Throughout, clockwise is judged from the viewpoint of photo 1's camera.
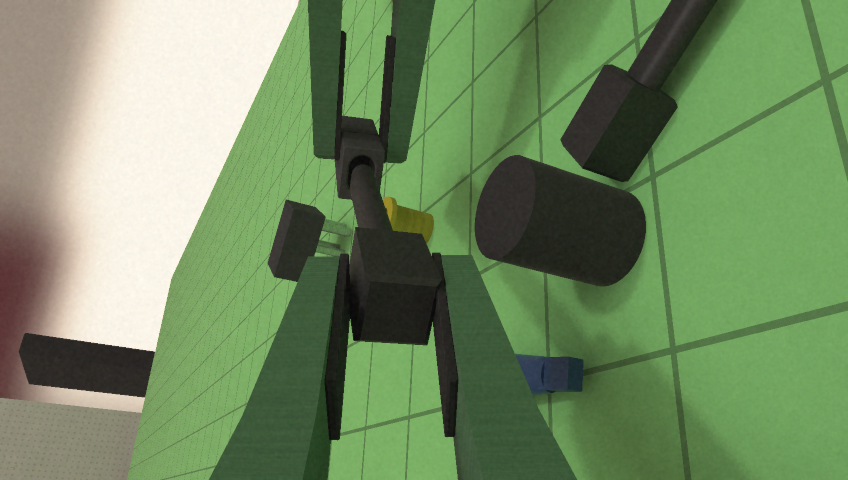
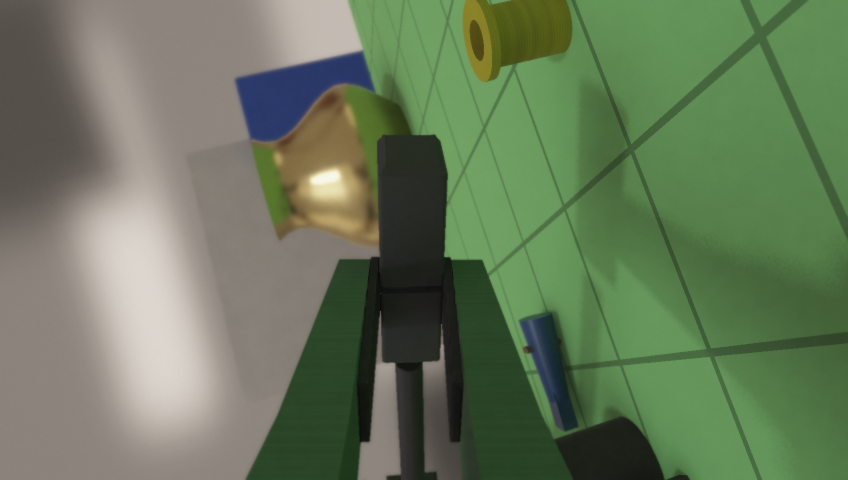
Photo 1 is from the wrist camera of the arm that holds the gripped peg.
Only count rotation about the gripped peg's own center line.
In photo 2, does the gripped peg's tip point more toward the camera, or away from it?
toward

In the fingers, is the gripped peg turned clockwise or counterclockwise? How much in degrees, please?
clockwise, 10 degrees

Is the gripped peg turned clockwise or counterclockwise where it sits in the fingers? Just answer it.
clockwise
